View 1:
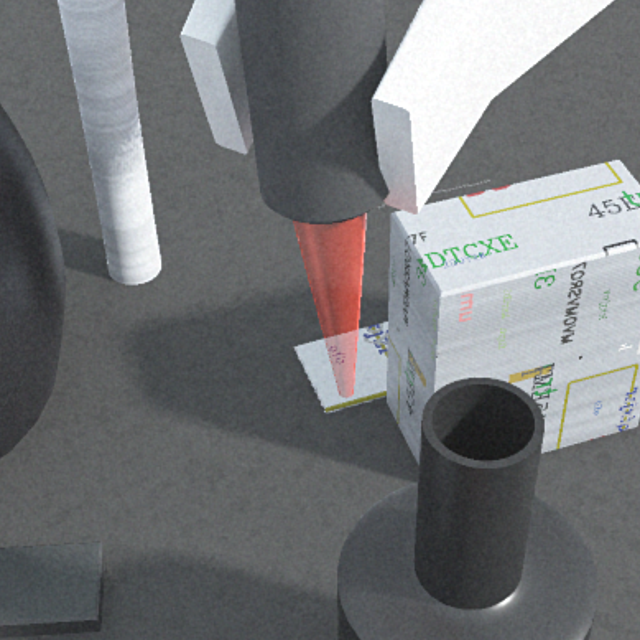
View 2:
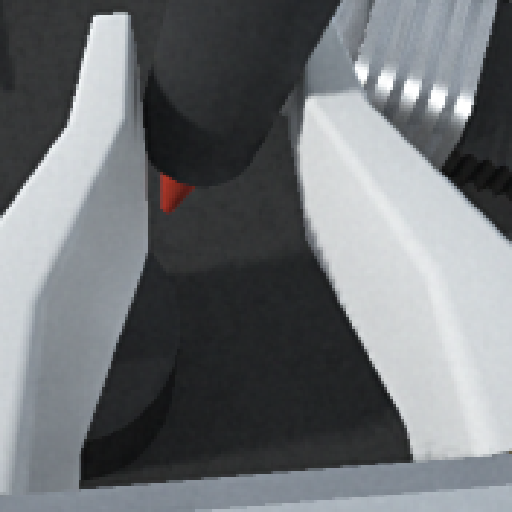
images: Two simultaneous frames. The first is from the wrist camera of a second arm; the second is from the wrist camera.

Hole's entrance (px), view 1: [483, 421]
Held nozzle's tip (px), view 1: [346, 393]
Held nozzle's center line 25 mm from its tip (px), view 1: [331, 232]
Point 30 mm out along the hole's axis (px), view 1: [501, 244]
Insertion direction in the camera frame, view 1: [0.03, 0.68, 0.74]
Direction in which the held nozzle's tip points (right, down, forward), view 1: [0.09, 0.74, 0.67]
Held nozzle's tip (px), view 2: [167, 207]
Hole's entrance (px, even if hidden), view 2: [56, 265]
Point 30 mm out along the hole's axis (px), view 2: [40, 190]
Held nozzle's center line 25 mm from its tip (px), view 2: [191, 147]
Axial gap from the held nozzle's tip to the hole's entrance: 4.5 mm
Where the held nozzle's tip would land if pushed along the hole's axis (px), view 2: [167, 217]
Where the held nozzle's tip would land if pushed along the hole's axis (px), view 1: [346, 416]
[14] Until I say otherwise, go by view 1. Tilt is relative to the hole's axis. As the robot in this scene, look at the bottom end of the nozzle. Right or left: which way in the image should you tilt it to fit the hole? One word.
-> left
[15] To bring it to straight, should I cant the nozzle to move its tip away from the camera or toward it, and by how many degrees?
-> Tip away from the camera, 4.9°
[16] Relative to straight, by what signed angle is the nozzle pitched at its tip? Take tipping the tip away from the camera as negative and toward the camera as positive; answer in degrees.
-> +4.9°
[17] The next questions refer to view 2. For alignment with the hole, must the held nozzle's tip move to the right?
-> No
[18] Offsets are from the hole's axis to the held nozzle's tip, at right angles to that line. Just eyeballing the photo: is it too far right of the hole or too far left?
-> It's too far right.
